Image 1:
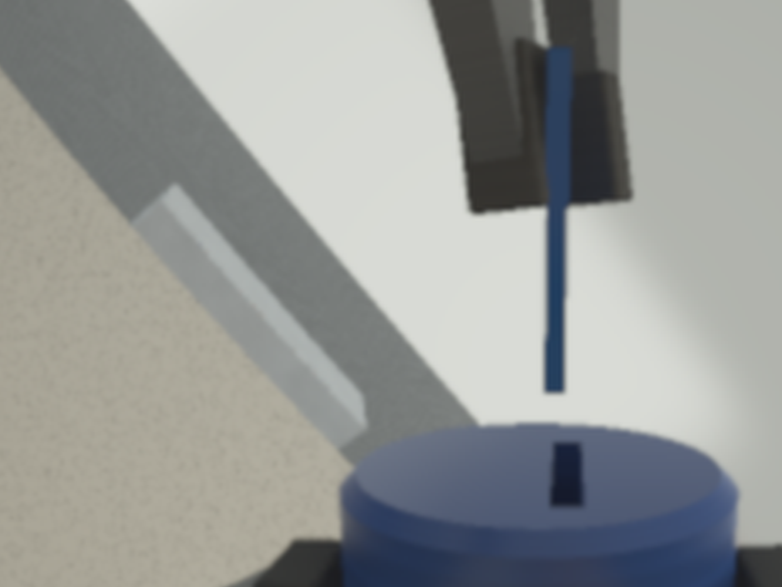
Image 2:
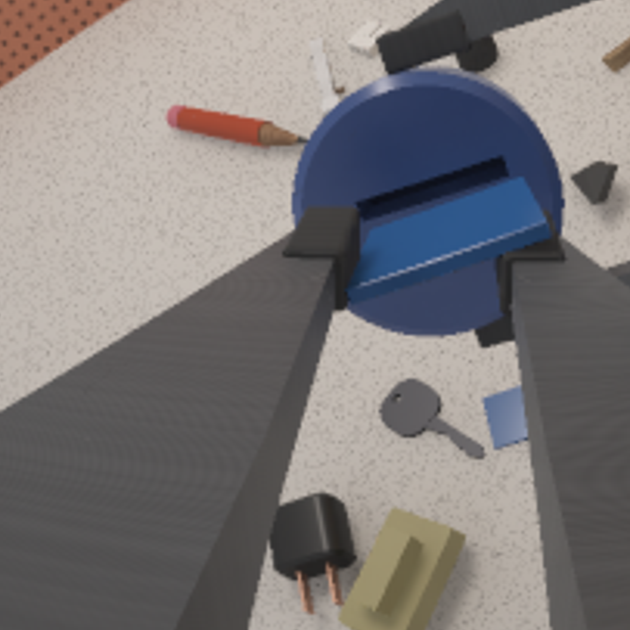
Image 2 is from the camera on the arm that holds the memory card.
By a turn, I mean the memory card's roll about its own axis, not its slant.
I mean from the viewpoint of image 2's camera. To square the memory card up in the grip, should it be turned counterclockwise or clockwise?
Clockwise

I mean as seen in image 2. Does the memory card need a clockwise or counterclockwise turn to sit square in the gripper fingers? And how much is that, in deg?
Clockwise, 21 deg

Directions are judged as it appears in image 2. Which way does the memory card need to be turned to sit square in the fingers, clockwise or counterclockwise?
Clockwise

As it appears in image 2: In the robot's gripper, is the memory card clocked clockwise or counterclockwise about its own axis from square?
Counterclockwise
